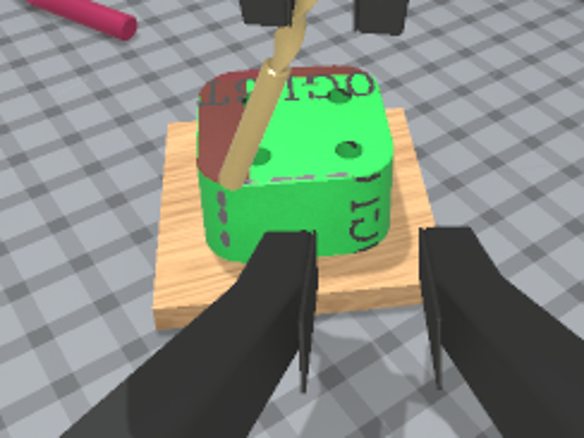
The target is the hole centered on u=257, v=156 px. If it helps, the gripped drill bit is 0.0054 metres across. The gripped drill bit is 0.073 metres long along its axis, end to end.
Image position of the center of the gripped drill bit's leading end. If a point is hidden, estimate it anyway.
(230,182)
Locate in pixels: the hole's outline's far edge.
(256,147)
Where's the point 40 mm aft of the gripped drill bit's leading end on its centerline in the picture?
(289,36)
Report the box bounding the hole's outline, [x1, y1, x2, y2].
[243, 147, 272, 165]
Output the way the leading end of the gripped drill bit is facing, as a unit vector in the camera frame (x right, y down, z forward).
[-0.37, 0.74, 0.56]
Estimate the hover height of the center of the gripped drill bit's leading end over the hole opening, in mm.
1 mm
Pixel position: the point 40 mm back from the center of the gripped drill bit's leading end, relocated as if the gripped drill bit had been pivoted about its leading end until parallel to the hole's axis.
(215,19)
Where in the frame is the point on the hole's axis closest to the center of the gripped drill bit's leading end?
(257,153)
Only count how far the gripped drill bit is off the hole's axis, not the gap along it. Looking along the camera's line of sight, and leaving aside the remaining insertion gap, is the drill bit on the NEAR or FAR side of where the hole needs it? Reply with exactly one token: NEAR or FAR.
NEAR
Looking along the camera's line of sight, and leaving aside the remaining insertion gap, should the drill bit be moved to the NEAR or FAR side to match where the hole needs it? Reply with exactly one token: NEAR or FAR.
FAR
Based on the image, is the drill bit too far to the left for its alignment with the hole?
Yes
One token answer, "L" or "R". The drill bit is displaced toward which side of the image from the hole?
L
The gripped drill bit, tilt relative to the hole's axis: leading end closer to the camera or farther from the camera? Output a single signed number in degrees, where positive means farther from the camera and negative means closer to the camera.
+6
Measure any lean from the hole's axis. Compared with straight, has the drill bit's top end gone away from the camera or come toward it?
Toward
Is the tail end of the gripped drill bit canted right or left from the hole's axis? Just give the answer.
Right
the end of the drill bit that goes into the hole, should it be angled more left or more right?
right
